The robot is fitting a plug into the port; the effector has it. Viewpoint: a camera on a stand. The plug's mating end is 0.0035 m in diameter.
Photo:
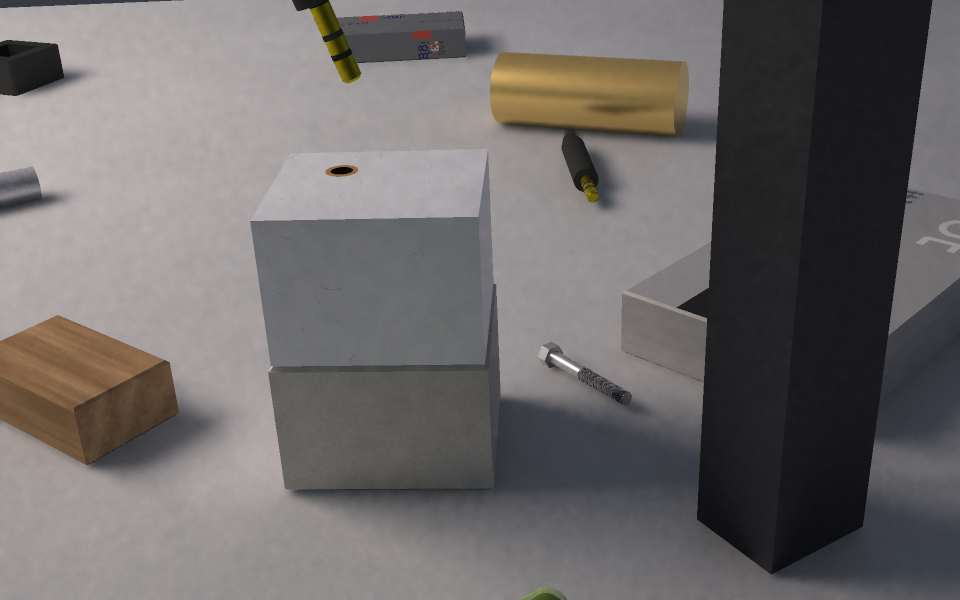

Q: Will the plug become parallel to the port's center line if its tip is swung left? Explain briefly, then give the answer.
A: Tip at (353, 80)
10 mm back along its center line: (328, 24)
If it were straight, that would be at (347, 20)
The difference has a component of 19.7 px left
At about 6.14 px/mm, that's 19.7 / 6.14 = 3.2 mm
Its tail end leans asin(3.2 / 10) = 19° that way, so its tip points right
=> Yes
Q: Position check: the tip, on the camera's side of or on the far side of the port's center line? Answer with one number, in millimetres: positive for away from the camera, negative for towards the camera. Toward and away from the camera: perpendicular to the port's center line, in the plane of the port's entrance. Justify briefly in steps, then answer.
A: Tip at (353, 80), port at (341, 170)
Gap along the axis ≈ 19.2 mm
Pushed straight in, it lands at (363, 187)
Its miss has a component of 18.7 px towards the camera
Scale that way ≈ 1.95 px/mm
Offset = 18.7 / 1.95 = 9.6 mm
=> -9.6
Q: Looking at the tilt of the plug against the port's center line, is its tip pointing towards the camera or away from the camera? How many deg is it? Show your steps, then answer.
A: If it were straight, the plug would be seen about 75° from end-on
It's seen about 78° from end-on
Its tail end leans 78 - 75 = 3° away from the camera, so its tip points towards the camera
=> Towards, 3 deg
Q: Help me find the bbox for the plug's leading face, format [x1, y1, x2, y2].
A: [346, 77, 359, 83]
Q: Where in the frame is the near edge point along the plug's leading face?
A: (353, 81)
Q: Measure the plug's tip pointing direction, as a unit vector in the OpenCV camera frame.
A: [0.37, 0.84, 0.40]
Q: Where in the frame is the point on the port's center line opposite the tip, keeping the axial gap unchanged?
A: (331, 66)
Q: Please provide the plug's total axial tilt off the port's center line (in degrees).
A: 19 deg
